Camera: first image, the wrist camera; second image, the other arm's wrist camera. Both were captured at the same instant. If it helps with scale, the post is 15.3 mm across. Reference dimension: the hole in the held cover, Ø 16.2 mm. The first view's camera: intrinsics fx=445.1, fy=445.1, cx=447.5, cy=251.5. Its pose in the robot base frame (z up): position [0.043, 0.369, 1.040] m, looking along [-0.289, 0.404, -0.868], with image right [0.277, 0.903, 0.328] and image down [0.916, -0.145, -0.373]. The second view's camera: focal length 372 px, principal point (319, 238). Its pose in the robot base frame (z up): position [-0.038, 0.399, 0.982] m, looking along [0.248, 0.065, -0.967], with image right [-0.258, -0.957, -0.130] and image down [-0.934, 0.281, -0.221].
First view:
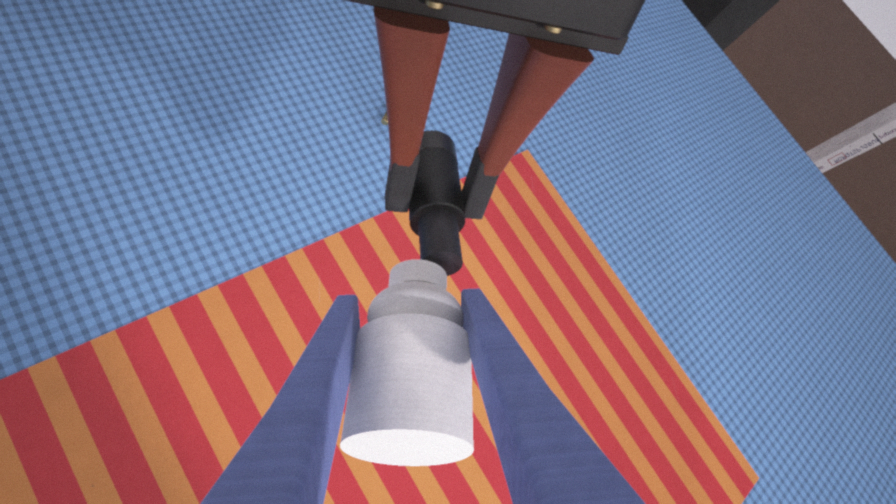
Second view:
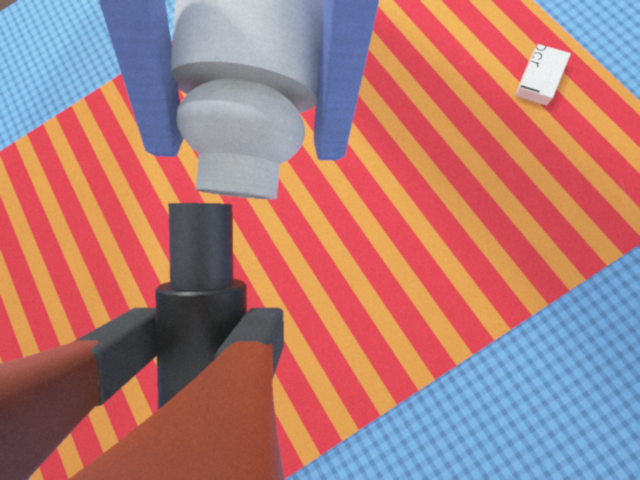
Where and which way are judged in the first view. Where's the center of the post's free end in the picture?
(441, 264)

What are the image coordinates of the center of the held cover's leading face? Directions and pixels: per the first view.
(418, 276)

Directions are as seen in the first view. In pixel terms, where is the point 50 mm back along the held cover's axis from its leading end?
(409, 416)

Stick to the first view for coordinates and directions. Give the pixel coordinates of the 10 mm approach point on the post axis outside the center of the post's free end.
(444, 287)

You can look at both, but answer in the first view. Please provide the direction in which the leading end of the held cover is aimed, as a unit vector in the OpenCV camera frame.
[0.01, -0.79, 0.62]

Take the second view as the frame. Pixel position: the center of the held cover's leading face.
(237, 195)

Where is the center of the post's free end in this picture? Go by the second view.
(201, 203)

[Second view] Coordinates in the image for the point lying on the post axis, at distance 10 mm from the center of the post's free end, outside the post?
(200, 163)

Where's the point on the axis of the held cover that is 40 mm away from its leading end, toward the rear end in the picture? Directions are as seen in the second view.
(250, 39)

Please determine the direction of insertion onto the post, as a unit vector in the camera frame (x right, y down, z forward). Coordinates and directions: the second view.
[0.00, 1.00, 0.05]

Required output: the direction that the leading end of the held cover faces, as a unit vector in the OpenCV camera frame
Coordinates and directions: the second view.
[-0.10, 0.99, 0.04]

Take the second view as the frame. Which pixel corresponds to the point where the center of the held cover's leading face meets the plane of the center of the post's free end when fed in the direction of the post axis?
(237, 204)

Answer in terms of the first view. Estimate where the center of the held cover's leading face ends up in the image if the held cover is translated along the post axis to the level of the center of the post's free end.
(418, 270)

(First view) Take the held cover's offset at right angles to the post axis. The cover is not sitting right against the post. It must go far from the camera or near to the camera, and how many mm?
Near to the camera, by 2 mm.

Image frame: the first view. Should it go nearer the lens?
Yes

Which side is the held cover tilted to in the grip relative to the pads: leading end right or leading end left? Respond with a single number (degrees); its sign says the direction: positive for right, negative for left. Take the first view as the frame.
6

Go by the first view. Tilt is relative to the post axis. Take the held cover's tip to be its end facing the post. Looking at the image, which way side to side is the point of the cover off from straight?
Right

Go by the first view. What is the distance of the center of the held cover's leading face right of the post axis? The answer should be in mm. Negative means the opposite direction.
-9

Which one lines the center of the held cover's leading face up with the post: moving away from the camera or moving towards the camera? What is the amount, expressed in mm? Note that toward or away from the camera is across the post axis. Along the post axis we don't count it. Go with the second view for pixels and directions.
towards, 2 mm

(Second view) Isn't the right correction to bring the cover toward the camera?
Yes
